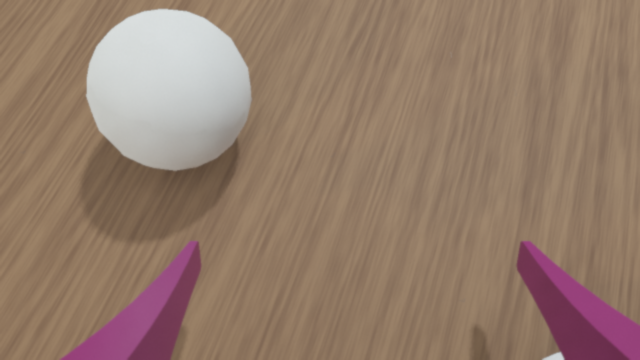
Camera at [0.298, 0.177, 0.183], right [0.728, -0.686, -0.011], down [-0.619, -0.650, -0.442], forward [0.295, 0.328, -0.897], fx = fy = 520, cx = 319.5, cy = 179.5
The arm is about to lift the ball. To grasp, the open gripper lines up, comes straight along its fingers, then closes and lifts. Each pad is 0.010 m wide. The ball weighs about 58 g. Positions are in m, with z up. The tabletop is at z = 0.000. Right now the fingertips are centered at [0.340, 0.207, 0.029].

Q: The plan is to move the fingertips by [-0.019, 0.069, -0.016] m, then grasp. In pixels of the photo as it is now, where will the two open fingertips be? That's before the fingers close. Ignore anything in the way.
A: [55, 170] and [320, 170]

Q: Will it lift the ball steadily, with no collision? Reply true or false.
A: false
